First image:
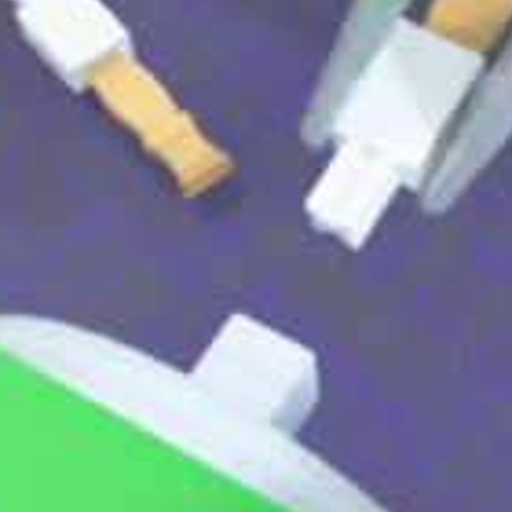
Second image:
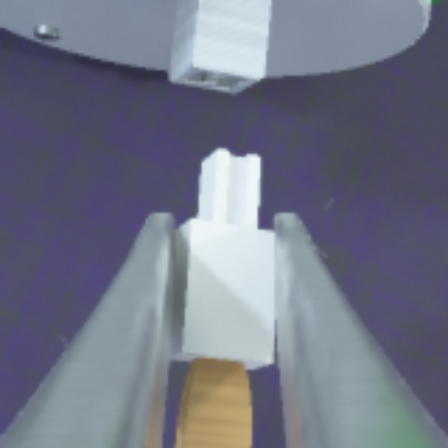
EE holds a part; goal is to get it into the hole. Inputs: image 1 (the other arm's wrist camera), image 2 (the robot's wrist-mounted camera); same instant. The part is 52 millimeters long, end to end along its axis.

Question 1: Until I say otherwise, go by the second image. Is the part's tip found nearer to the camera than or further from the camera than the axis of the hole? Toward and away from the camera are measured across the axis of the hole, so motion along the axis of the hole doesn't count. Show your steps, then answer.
The second image: tip at (231, 158), hole at (215, 80)
The first image: tip at (331, 227), hole at (279, 353)
Let g be the gap along the axis, d the offset away from the second image's camera, and s the offset to the right in the second image
s ≈ 3.0 mm
In the second image it looks 9.3 mm out along the axis: 0.97 g + 0.26 d = 9.3
In the first image it looks 14.2 mm out along the axis: 0.94 g - 0.35 d = 14.2
Solving: g = 11.9 mm, d = -8.6 mm
So: Nearer

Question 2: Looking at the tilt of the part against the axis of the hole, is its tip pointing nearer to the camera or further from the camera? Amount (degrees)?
8° further

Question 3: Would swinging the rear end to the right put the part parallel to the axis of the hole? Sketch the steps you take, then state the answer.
Tip at (231, 158)
30 mm back along its center line: (215, 413)
If it were straight, that would be at (205, 414)
The difference has a component of 9.3 px to the right
At about 8.82 px/mm, that's 9.3 / 8.82 = 1.1 mm
Its rear end leans asin(1.1 / 30) = 2° that way, so its tip points to the left
So: No
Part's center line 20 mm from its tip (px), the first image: (425, 81)
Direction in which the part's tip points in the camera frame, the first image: [-0.51, 0.79, -0.33]
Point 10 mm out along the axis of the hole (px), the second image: (207, 154)
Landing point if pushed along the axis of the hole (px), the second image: (240, 65)
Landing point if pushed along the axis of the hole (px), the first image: (271, 312)

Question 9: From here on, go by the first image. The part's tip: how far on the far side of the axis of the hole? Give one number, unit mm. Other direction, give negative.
-8.6

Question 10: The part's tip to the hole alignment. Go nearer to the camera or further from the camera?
Further

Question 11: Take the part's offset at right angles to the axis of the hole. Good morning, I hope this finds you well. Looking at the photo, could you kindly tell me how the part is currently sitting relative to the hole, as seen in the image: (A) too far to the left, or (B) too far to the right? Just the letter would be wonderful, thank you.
A

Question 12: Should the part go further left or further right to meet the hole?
right
